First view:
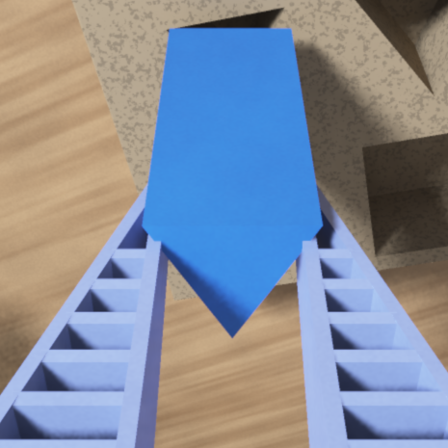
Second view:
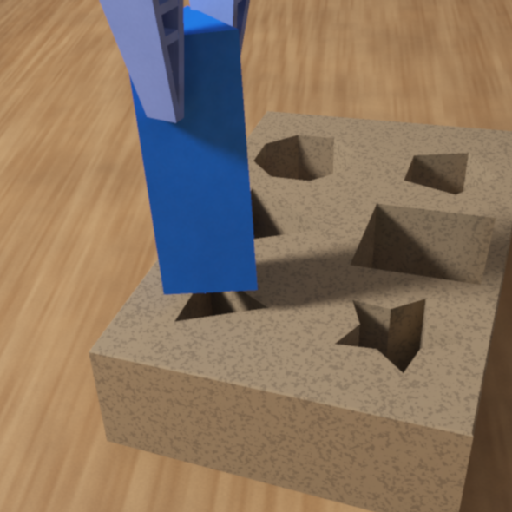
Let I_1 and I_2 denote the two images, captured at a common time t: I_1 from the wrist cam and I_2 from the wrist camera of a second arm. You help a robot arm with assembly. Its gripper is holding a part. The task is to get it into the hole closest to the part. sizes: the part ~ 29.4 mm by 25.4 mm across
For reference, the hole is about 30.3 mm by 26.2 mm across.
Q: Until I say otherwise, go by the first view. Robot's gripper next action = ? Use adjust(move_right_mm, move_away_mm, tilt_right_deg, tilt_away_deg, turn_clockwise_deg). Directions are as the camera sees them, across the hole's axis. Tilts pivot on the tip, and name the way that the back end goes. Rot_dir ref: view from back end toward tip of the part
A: adjust(0.3, 1.3, 0, 2, -11)
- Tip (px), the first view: [230, 60]
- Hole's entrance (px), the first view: [231, 50]
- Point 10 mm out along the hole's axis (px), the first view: [231, 68]
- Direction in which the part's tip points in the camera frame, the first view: [-0.01, -0.60, 0.80]
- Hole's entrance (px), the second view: [216, 298]
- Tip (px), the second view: [211, 277]
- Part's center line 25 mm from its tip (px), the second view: [203, 208]
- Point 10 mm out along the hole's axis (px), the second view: [215, 273]
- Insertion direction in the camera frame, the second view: [0.11, 0.79, 0.61]
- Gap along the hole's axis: 8 mm
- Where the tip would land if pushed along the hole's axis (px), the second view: [213, 298]
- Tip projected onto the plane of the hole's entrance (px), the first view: [230, 45]
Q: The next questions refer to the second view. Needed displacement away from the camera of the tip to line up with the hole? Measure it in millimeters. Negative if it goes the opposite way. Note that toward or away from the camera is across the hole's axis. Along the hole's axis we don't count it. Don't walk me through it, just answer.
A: 0
